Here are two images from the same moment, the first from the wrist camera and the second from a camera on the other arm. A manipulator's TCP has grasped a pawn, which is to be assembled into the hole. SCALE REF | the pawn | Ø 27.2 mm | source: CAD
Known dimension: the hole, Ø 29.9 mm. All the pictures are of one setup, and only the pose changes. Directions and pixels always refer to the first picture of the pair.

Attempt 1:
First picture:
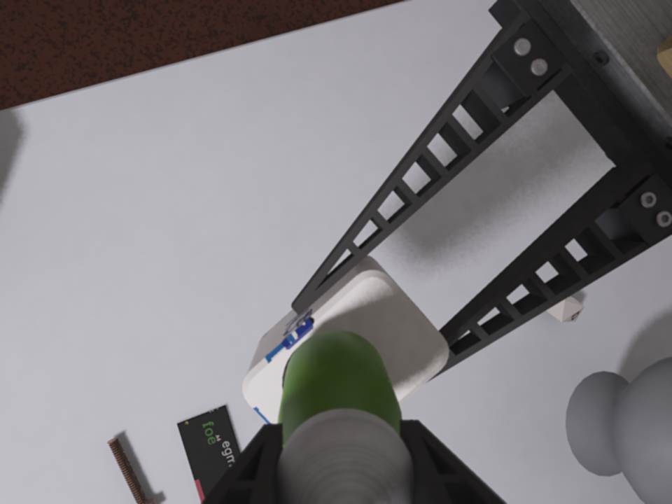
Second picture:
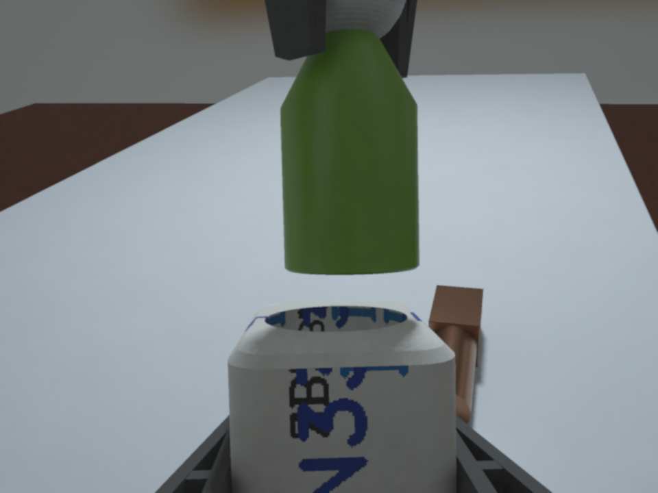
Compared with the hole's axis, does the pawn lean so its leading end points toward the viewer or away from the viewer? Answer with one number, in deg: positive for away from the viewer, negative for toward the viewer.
0
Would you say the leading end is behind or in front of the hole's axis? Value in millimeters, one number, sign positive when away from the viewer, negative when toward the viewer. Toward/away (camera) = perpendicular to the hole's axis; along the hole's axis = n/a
-4.8
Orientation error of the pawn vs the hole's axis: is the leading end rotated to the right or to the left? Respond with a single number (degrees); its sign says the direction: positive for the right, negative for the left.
0
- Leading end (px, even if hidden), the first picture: (335,378)
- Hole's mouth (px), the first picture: (333,383)
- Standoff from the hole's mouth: 10.6 mm

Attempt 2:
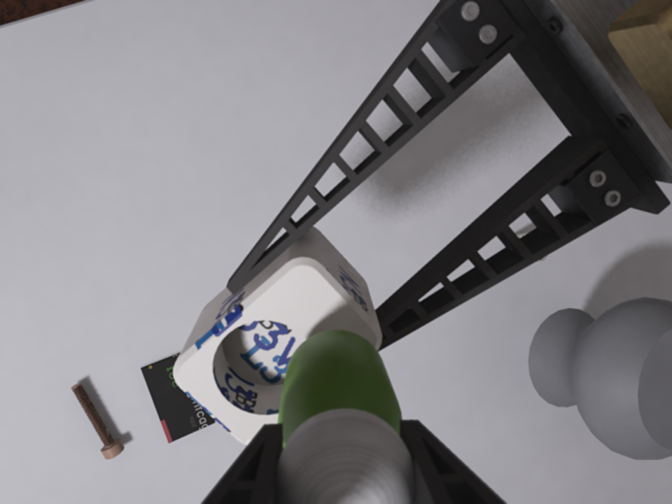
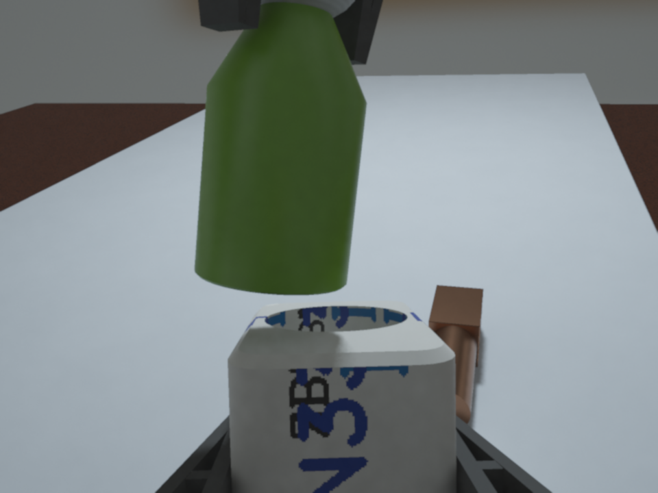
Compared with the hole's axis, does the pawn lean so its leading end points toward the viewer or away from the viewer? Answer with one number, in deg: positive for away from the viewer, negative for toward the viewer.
9
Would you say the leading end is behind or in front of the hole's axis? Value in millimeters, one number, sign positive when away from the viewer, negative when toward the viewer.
-3.0
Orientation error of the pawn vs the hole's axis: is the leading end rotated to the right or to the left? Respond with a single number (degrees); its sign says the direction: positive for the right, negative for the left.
1
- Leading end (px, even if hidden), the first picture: (335,378)
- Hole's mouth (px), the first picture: (264,368)
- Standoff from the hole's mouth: 10.5 mm

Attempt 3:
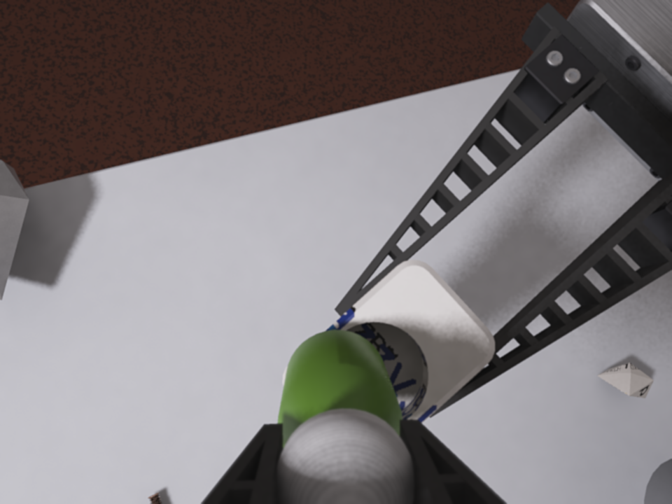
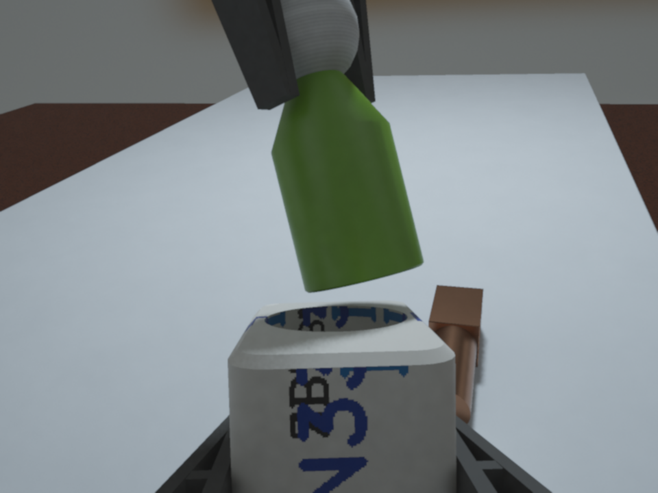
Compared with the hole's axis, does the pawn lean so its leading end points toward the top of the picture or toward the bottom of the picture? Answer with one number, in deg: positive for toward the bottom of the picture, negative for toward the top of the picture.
-12
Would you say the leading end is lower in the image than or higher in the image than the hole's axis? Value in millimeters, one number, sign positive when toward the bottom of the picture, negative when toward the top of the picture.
0.2
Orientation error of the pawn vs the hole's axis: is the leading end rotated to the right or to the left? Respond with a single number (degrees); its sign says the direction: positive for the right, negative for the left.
-5
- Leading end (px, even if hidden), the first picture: (335,378)
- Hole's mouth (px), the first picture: (375,375)
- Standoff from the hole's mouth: 7.1 mm

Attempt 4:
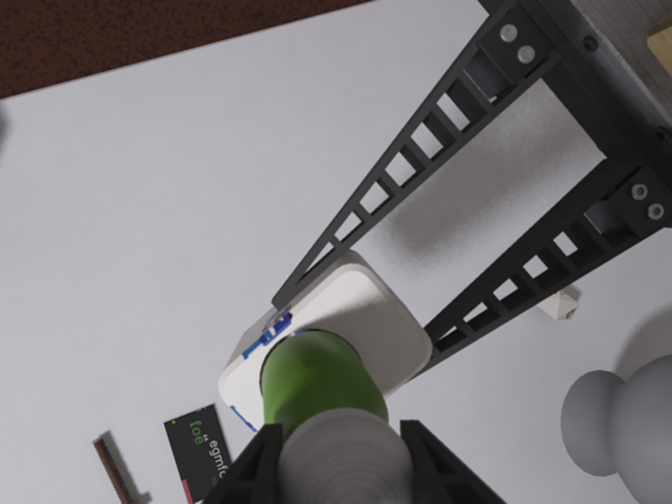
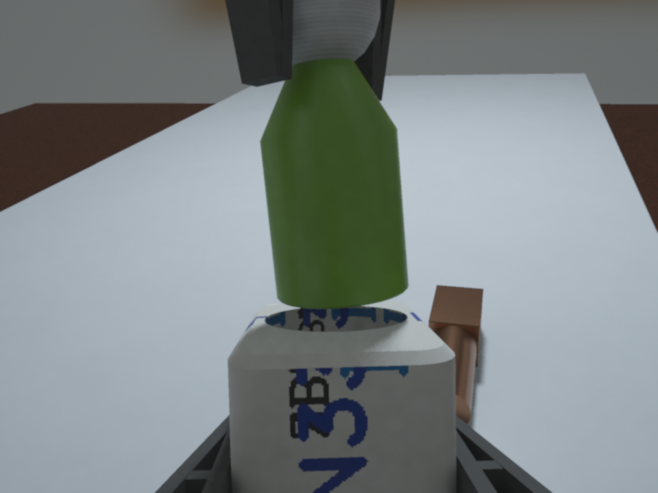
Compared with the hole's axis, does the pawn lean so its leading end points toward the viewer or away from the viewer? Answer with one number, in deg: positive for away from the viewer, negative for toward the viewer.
1
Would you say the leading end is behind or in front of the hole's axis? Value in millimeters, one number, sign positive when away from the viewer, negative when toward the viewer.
-2.1
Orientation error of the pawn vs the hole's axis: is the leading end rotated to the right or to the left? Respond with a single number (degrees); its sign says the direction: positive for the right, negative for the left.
-6
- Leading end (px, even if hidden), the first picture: (312,379)
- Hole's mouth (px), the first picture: (312,380)
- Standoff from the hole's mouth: 5.5 mm

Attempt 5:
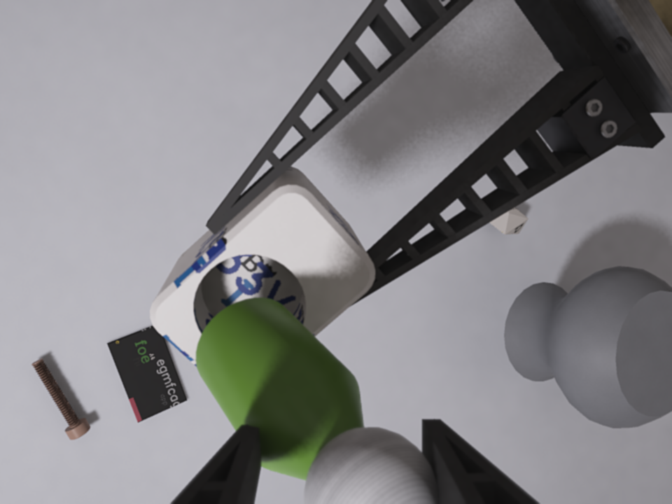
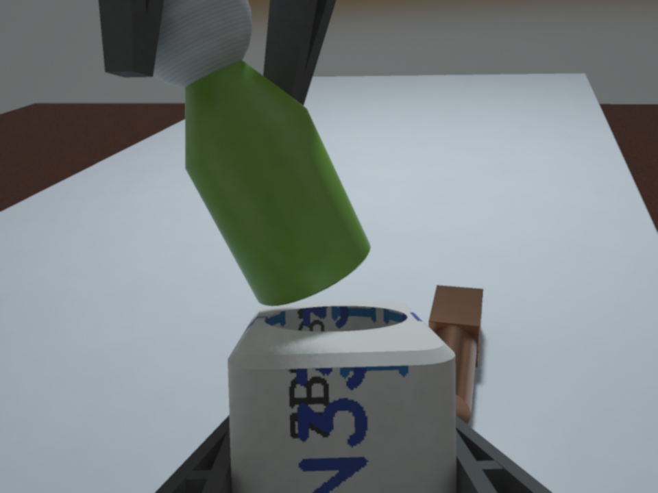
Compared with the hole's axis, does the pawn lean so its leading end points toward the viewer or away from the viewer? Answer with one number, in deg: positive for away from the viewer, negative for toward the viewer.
-7
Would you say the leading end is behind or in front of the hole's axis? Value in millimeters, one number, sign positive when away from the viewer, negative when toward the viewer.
6.6
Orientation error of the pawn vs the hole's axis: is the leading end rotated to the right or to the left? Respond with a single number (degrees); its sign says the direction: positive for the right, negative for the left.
-27
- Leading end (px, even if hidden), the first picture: (246,344)
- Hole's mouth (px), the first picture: (250,308)
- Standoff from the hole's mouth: 9.0 mm

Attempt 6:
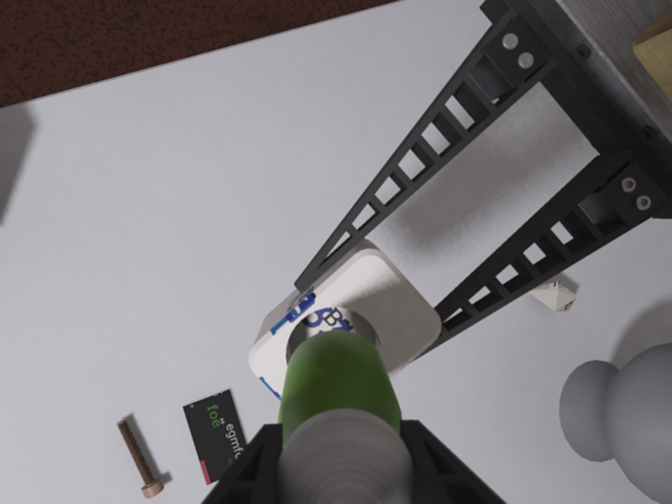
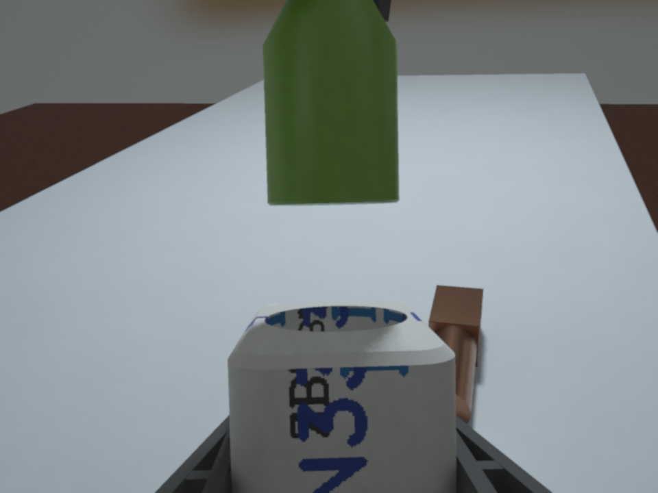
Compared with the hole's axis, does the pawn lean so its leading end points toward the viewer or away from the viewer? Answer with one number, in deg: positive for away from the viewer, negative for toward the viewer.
0
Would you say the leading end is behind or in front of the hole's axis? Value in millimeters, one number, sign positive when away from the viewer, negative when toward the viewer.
0.0
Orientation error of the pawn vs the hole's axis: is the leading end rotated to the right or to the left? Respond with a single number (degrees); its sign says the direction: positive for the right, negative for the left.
0
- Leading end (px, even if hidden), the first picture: (335,378)
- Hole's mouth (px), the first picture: (333,354)
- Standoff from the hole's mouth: 23.6 mm
